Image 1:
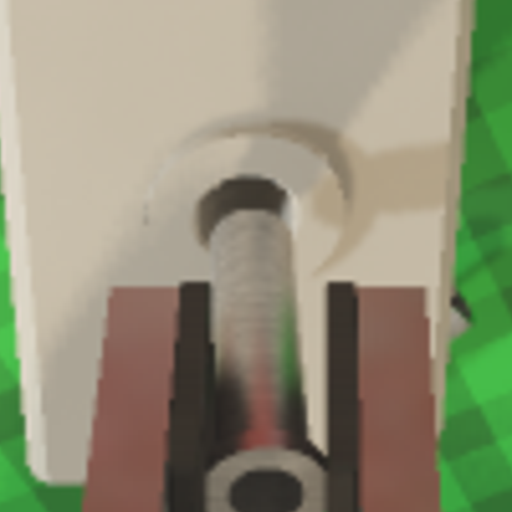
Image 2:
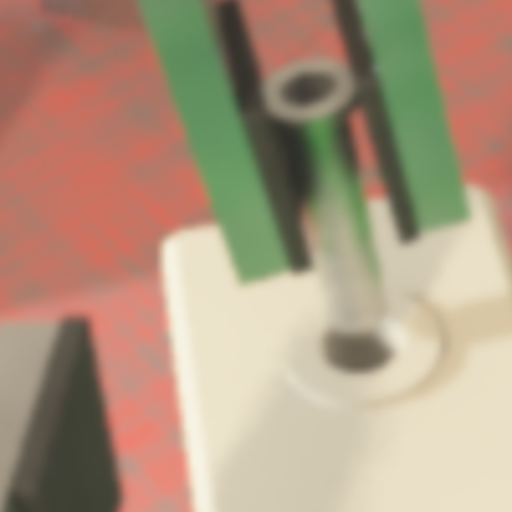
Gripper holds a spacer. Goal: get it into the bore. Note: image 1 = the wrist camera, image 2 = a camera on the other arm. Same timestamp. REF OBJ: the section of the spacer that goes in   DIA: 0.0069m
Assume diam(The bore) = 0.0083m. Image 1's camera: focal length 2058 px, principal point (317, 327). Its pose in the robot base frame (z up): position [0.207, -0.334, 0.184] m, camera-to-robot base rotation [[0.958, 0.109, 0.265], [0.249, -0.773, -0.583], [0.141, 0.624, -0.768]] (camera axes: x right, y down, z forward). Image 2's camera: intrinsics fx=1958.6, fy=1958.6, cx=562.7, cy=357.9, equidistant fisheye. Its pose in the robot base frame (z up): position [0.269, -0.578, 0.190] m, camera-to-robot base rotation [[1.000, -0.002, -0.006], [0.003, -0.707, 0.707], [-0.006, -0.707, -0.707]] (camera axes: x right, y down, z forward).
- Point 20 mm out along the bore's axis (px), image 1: (275, 371)

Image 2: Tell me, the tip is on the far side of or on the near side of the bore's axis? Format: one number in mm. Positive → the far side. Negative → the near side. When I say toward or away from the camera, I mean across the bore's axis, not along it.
1
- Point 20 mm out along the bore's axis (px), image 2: (346, 200)
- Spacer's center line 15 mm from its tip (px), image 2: (333, 203)

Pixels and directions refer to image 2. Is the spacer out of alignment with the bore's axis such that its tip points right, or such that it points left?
Right

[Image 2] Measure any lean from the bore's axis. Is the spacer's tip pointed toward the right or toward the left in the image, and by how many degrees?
Toward the right, 5°
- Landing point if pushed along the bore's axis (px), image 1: (245, 212)
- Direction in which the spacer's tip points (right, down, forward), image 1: [-0.06, -0.63, 0.77]
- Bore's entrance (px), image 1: (246, 219)
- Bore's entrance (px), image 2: (361, 343)
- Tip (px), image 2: (356, 308)
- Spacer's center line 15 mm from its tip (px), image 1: (258, 360)
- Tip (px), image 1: (251, 243)
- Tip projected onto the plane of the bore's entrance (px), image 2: (360, 338)

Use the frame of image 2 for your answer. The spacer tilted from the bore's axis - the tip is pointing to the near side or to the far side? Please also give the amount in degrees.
Far side, 1°
